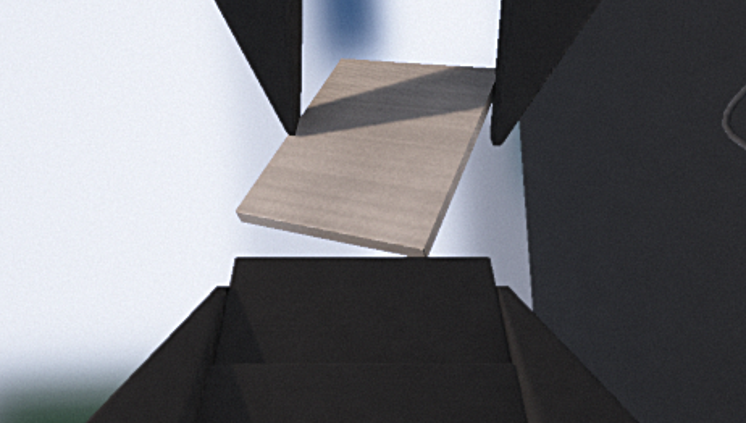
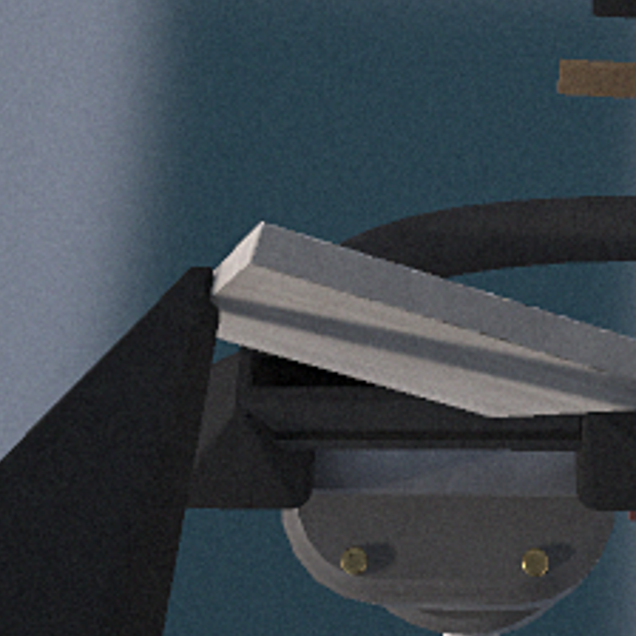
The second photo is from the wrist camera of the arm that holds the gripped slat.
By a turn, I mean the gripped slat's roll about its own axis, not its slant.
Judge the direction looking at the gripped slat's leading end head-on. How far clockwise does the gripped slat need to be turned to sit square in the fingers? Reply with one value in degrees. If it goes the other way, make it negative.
13.2
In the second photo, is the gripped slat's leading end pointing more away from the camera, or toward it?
Away
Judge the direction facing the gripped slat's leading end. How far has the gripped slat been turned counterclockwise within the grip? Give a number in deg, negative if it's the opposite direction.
13.2
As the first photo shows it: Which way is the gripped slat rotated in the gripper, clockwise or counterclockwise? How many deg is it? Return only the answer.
Counterclockwise, 13.2°
